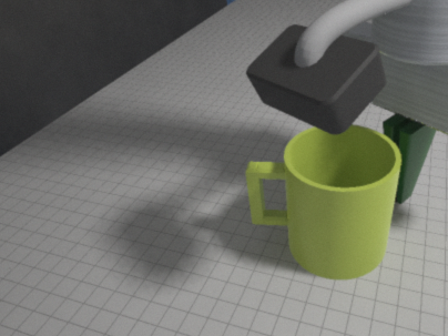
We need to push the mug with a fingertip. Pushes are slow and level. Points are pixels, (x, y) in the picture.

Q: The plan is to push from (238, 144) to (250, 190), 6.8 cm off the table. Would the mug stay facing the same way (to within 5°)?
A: No.
